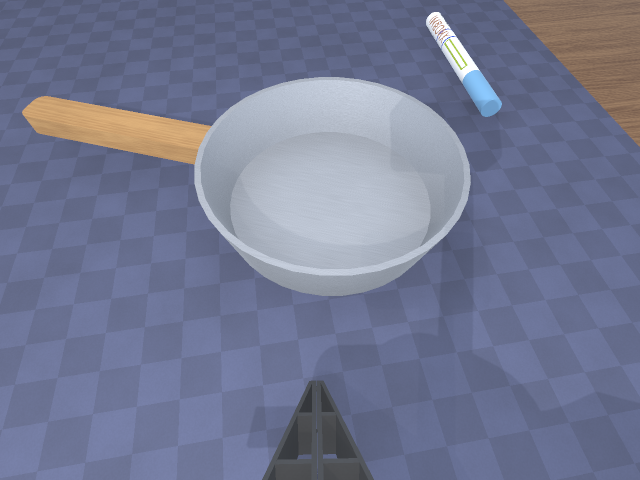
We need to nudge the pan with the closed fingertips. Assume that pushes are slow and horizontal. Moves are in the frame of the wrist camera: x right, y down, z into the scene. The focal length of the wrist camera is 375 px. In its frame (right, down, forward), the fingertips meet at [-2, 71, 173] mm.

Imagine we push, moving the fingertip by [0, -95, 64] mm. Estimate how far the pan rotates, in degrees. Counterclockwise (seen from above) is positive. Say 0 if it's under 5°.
0

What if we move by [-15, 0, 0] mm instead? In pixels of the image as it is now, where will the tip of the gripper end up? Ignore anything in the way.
[284, 394]

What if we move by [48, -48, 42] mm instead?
[400, 280]

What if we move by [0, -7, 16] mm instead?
[316, 368]
